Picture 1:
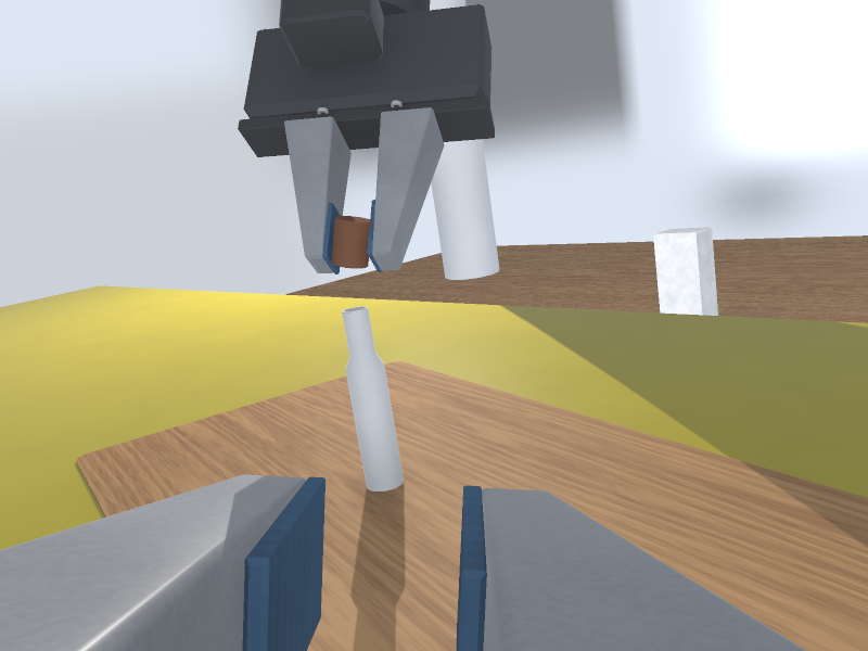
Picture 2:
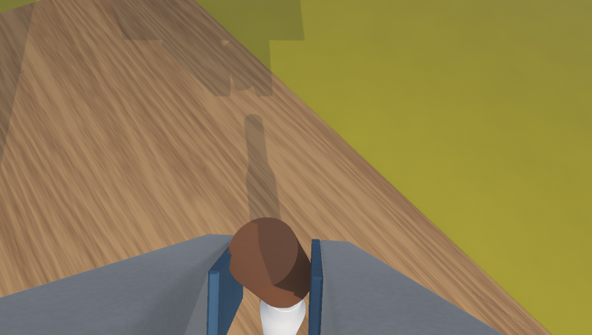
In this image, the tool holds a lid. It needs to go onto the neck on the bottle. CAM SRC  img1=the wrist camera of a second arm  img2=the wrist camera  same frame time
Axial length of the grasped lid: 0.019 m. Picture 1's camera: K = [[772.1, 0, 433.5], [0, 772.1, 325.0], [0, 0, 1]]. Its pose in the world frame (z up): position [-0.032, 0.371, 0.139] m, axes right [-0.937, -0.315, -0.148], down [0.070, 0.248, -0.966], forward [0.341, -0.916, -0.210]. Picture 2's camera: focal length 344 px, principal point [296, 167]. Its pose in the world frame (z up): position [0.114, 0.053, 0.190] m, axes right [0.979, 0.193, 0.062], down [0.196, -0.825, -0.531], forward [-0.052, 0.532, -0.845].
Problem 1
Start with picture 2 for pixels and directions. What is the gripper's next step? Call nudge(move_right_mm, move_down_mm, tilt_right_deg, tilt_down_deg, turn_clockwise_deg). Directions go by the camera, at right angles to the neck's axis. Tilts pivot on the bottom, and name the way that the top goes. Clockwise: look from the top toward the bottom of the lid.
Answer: nudge(1.1, -0.3, 15, 1, 0)
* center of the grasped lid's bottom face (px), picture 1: [349, 264]
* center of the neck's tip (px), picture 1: [354, 309]
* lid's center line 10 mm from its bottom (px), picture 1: [351, 241]
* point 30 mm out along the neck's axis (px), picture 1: [342, 240]
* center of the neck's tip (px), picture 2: [285, 292]
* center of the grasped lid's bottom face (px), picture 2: [283, 276]
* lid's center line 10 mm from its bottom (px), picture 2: [273, 264]
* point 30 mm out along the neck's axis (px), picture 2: [290, 263]
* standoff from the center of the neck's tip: 19 mm
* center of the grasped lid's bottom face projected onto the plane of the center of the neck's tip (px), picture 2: [281, 293]
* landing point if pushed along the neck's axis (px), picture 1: [357, 308]

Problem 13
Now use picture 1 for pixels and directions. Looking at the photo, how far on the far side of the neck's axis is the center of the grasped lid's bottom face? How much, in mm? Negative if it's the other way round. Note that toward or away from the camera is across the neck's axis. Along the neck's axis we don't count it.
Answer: 0

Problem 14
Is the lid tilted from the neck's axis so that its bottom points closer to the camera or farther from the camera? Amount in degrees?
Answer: 5° farther

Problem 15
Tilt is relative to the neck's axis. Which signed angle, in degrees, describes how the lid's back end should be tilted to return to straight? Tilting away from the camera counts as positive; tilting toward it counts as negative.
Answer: +5°

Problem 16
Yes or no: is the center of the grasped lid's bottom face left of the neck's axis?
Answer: no
